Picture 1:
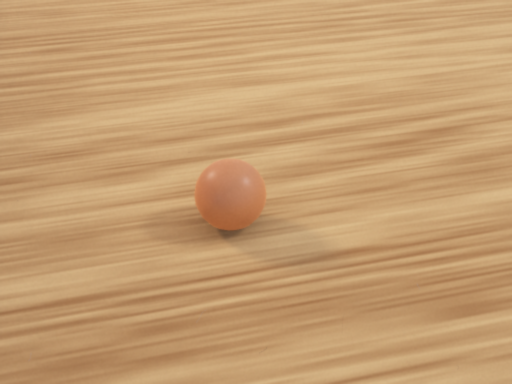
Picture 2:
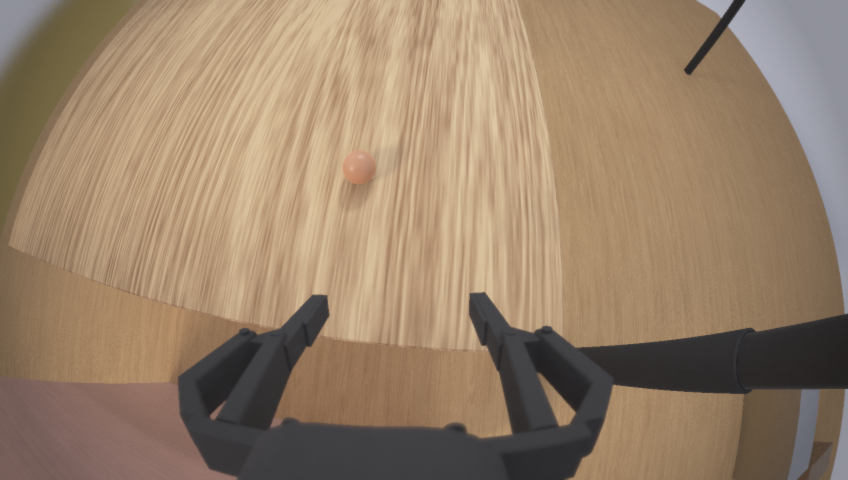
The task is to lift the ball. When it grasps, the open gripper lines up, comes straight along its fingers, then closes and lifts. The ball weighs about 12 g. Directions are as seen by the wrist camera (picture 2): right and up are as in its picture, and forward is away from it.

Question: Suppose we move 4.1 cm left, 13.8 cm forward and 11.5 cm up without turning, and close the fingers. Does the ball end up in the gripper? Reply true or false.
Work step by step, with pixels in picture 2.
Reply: Open fingertips: [331, 160] and [406, 157]
Their height above the table: 2.2 cm
Way in: clear.
The fingers overlap it by 1.6 cm from their tips.
Width at the pads: 3.2 cm
Once gripped, the pads press on it about 10° from head-on.
Weight: about 12 g
Center of mass: [359, 167]
The pads can hold that.
Answer: true

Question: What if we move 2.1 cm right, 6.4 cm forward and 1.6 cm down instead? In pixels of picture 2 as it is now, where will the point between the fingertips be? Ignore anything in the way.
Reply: [433, 309]

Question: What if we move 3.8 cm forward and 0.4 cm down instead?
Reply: [403, 299]

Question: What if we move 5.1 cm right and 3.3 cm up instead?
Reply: [493, 243]

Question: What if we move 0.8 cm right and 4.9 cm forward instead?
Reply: [415, 291]

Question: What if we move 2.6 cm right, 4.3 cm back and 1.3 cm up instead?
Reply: [455, 295]

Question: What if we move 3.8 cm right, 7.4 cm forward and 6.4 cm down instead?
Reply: [454, 364]

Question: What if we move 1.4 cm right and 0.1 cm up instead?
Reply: [425, 303]

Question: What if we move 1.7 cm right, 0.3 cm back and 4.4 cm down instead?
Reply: [429, 382]
